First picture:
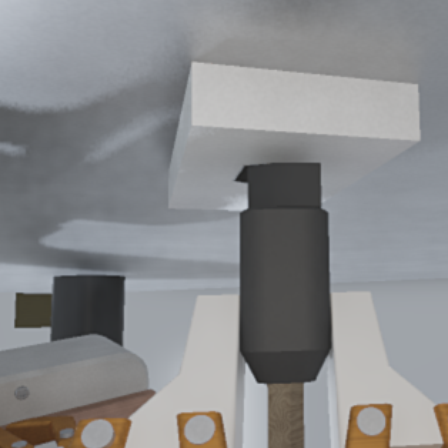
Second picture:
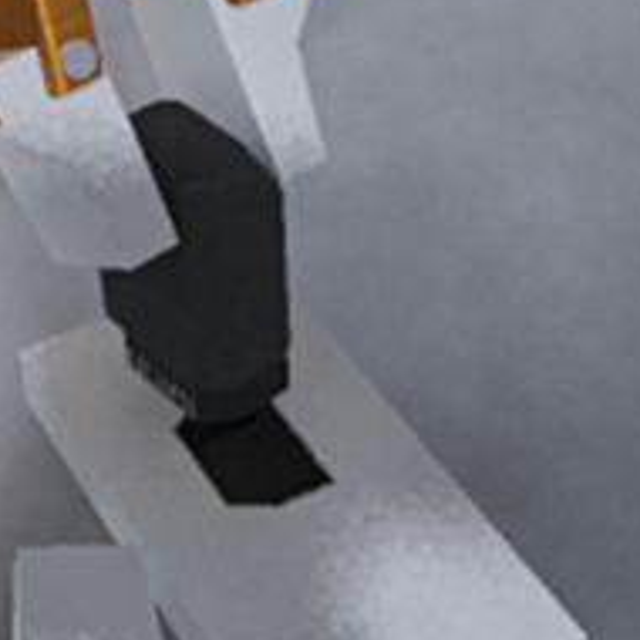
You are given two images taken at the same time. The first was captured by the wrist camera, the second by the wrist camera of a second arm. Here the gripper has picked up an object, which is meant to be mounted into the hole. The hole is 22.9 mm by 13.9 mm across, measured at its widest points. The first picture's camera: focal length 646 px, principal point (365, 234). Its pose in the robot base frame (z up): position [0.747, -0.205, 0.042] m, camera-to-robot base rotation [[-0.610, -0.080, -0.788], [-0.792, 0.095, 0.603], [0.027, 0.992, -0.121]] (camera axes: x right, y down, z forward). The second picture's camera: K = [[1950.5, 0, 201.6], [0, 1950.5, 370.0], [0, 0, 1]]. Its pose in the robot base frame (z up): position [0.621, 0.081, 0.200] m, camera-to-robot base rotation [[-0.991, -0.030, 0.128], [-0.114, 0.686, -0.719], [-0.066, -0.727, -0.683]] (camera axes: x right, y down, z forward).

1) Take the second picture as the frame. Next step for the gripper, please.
Twist the object 12 degrees clockwise, as seen from its tail end. Move the object 5.6 mm right and 12.6 mm to the near side. Then slide it straight in.
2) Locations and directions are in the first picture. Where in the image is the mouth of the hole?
(270, 174)
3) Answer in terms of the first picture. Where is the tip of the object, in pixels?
(284, 175)
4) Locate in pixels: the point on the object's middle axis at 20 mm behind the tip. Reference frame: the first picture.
(285, 274)
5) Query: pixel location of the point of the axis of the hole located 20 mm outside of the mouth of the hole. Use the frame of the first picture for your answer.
(271, 265)
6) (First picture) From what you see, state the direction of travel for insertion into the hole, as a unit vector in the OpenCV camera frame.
[-0.03, -0.99, 0.12]
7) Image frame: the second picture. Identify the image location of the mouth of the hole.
(247, 447)
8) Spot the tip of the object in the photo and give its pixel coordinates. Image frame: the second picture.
(200, 371)
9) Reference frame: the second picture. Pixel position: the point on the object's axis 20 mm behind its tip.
(190, 262)
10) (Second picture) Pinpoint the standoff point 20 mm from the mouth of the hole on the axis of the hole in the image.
(239, 338)
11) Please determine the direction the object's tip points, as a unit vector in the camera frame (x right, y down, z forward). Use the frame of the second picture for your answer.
[0.07, 0.73, 0.68]
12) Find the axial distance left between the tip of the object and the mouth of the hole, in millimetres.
3.0
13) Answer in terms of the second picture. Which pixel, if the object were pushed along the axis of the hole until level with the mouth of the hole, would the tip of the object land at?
(201, 387)
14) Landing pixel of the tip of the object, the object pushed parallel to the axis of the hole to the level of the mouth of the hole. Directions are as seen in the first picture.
(283, 160)
